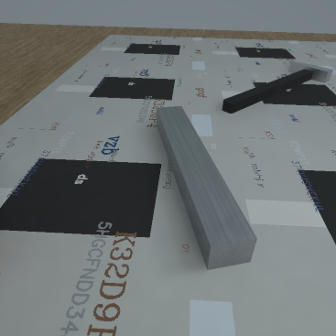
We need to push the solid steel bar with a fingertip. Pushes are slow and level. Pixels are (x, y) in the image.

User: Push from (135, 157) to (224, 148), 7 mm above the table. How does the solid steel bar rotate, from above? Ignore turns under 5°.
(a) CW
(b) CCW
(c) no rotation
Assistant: a
